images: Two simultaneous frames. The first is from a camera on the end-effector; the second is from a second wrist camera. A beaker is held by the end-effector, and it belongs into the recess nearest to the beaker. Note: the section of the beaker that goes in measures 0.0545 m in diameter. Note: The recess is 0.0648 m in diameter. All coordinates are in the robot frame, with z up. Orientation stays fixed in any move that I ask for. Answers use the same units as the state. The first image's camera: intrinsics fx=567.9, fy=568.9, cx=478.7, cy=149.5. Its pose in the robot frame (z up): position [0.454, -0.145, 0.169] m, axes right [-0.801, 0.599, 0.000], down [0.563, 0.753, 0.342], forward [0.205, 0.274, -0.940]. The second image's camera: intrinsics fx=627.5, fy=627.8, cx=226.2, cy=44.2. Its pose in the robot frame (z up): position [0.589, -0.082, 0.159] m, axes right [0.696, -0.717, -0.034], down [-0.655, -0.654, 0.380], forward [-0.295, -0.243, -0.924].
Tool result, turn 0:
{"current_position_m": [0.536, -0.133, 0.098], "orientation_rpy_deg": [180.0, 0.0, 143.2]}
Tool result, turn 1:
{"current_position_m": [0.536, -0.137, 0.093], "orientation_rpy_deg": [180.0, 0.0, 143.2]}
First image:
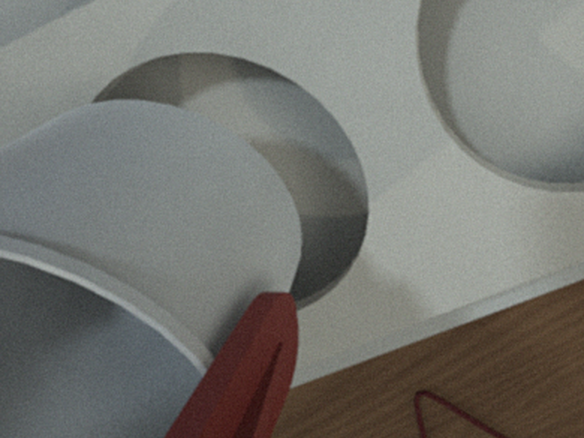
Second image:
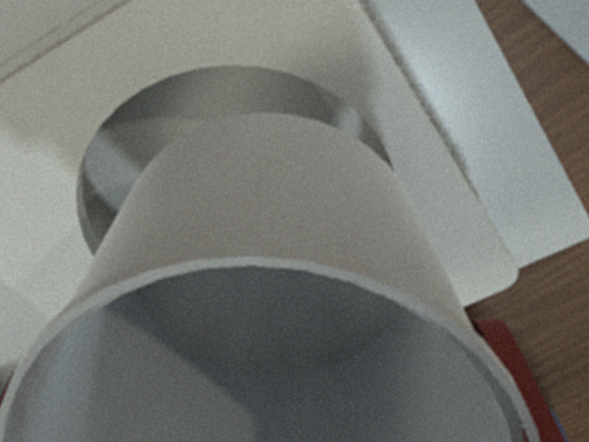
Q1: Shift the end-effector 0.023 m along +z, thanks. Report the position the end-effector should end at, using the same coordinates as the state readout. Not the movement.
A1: [0.536, -0.137, 0.116]
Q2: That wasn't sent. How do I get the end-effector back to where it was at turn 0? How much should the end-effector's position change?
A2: [0.000, 0.004, 0.005]
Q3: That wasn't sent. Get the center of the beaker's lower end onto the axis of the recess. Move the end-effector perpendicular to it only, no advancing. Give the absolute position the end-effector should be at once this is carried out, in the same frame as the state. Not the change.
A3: [0.531, -0.133, 0.093]
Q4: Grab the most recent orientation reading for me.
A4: [180.0, 0.0, 143.2]
